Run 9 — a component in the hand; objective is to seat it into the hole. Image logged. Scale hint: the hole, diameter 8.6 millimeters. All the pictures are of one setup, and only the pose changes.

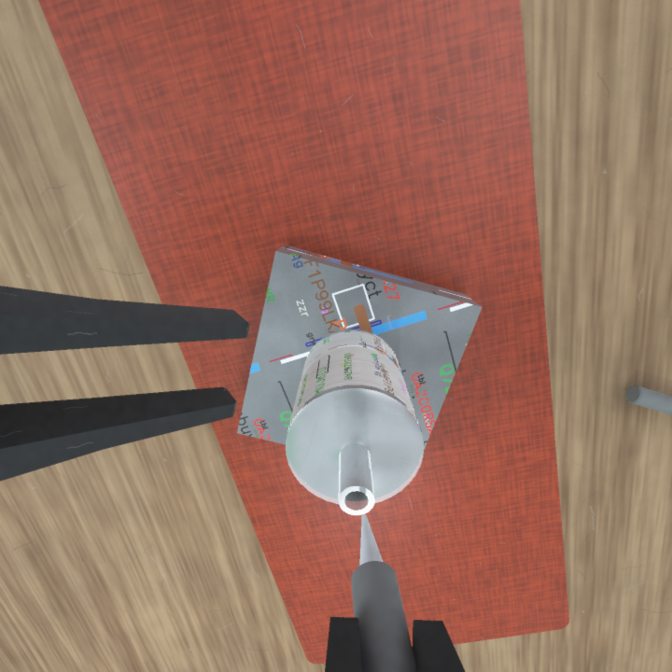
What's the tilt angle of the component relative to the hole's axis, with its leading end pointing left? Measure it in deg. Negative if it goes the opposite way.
3.6
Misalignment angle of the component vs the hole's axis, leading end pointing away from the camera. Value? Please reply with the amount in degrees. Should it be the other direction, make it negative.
4.1
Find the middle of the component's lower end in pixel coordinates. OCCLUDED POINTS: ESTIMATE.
(364, 516)
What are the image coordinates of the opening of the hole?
(356, 500)
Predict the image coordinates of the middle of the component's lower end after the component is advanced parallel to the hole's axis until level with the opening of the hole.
(363, 507)
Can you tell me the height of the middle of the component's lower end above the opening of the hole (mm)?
4 mm

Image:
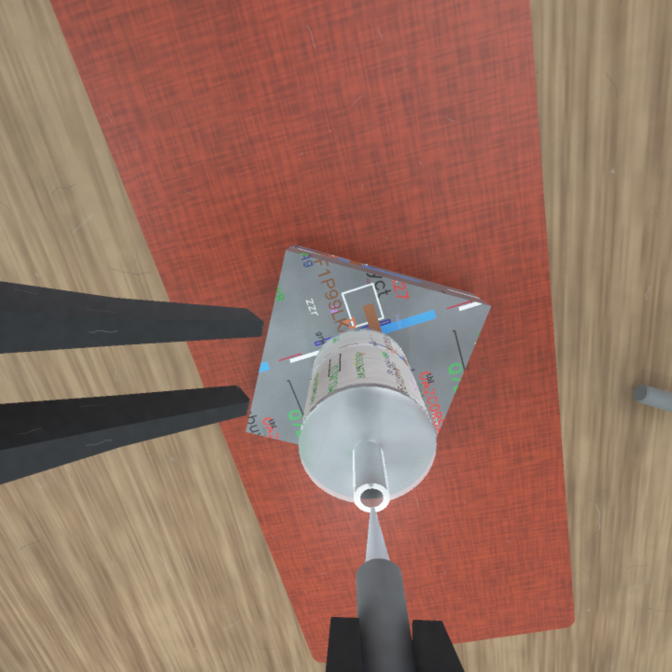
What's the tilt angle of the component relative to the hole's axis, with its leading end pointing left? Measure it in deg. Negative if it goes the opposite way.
0.0
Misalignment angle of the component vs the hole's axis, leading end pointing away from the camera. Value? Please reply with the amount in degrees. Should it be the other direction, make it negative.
0.0
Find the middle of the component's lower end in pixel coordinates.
(372, 508)
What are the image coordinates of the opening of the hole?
(371, 498)
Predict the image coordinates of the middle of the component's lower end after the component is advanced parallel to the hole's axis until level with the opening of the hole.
(371, 497)
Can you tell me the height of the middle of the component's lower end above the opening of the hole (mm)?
5 mm

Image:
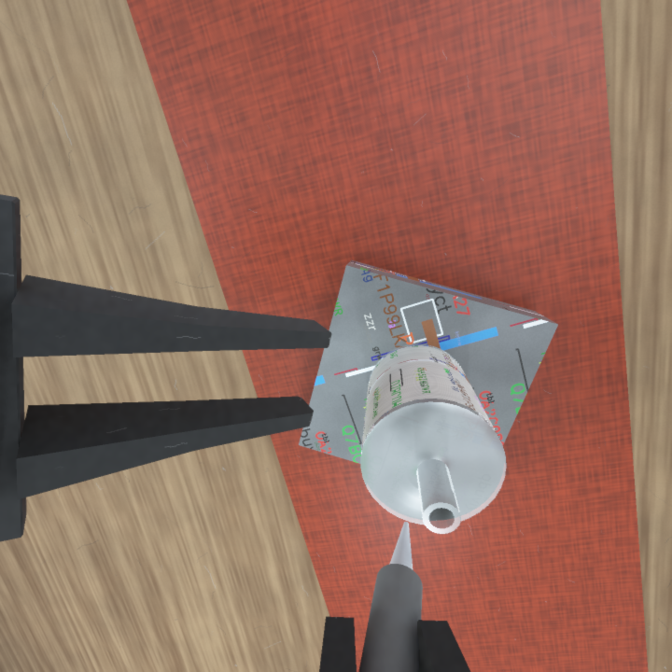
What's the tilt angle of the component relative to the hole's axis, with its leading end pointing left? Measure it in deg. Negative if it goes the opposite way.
-6.9
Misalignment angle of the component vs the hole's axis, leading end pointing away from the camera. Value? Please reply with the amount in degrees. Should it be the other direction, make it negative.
5.1
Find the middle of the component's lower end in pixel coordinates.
(406, 523)
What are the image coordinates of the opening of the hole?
(441, 518)
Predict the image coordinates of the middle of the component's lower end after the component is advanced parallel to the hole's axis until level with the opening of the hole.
(406, 520)
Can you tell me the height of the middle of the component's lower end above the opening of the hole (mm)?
1 mm

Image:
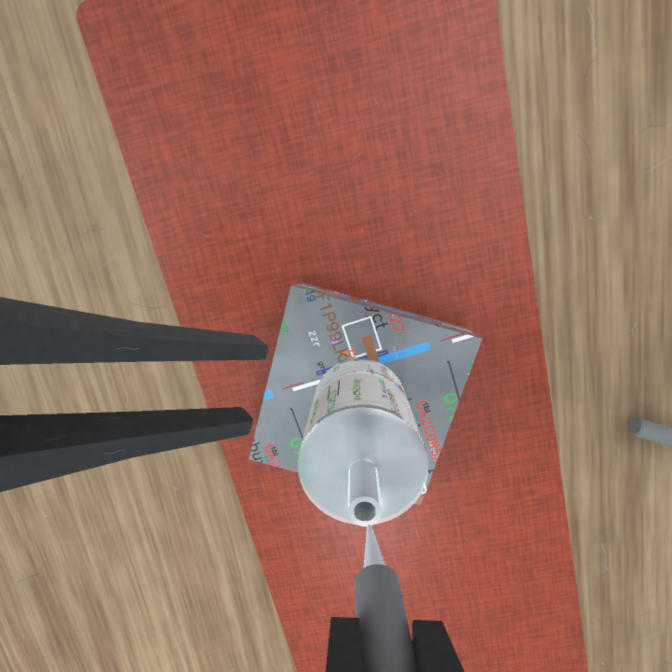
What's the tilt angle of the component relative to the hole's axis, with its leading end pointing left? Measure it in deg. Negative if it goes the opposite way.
2.6
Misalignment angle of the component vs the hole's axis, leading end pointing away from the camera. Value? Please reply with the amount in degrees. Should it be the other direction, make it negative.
3.3
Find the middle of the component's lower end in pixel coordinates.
(369, 526)
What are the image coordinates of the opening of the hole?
(364, 511)
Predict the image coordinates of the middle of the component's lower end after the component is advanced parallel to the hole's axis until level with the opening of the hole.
(368, 506)
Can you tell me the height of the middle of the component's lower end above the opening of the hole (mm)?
11 mm

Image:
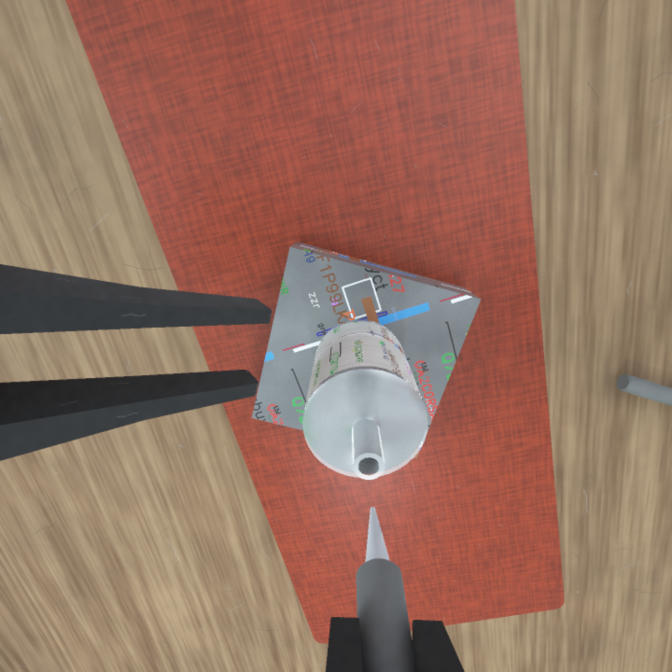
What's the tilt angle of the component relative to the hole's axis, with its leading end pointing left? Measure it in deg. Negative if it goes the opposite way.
0.0
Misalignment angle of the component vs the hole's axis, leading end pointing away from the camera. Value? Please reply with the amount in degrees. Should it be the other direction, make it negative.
0.0
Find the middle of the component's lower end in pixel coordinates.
(372, 508)
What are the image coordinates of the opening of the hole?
(368, 466)
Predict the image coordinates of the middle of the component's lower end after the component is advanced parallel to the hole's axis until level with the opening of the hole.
(368, 466)
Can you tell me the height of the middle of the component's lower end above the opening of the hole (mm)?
22 mm

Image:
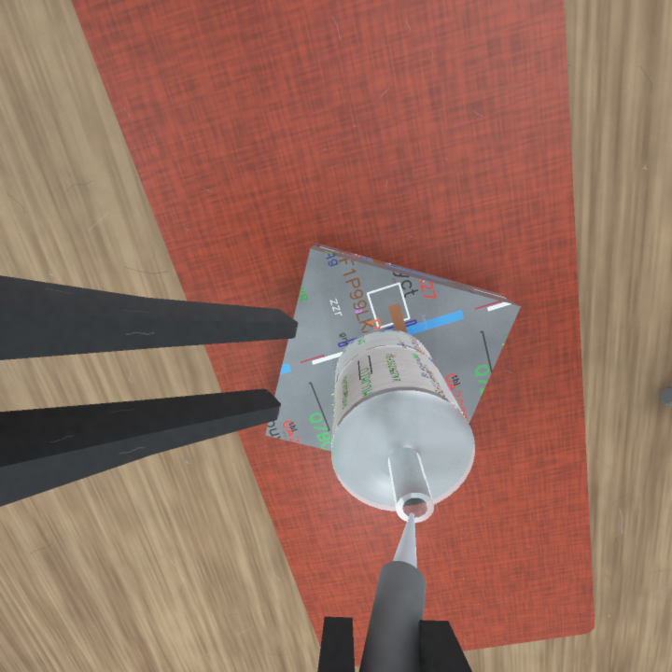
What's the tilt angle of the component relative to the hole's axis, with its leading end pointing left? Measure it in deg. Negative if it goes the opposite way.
-14.7
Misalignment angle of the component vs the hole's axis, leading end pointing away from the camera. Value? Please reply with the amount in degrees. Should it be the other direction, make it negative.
4.9
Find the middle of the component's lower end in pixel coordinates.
(412, 514)
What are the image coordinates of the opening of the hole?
(415, 507)
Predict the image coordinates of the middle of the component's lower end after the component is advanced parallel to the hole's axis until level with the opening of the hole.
(411, 513)
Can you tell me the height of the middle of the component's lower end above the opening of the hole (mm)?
1 mm

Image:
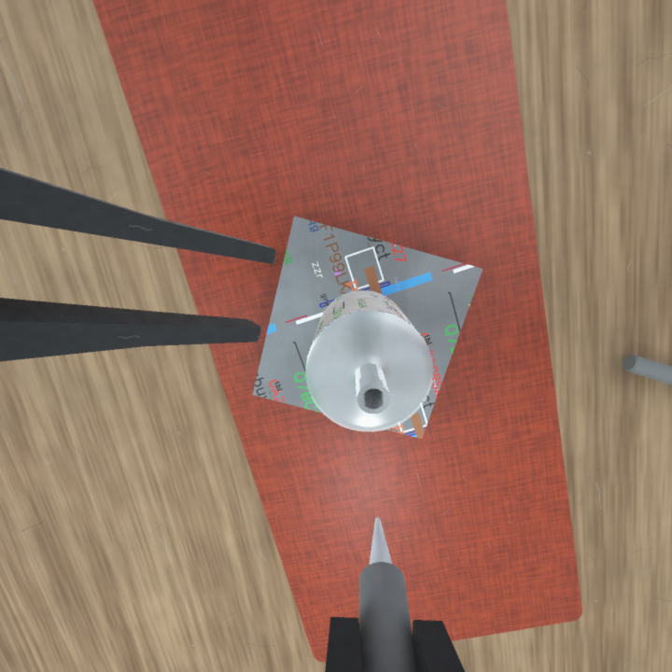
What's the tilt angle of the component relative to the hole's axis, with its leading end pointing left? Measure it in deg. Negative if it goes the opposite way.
-1.8
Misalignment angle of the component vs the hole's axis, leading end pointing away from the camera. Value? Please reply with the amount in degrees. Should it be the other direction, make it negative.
0.9
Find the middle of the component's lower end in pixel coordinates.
(377, 519)
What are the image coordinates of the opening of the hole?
(373, 398)
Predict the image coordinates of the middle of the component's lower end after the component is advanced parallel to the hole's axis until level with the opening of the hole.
(372, 477)
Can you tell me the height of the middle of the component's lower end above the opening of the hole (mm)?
24 mm

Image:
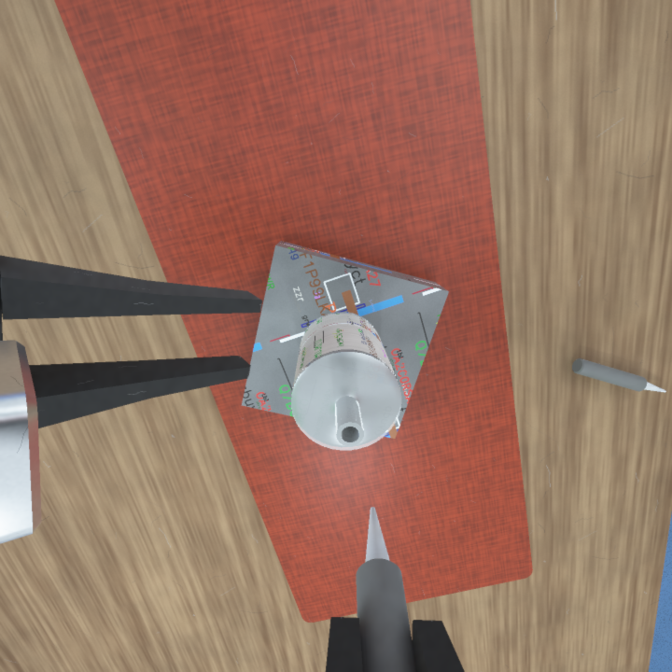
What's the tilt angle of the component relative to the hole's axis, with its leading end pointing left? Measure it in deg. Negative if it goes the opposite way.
-2.9
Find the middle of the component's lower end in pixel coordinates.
(372, 508)
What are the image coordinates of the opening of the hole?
(350, 434)
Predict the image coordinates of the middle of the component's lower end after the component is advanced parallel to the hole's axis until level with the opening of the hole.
(360, 432)
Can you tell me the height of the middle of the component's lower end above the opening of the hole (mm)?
47 mm
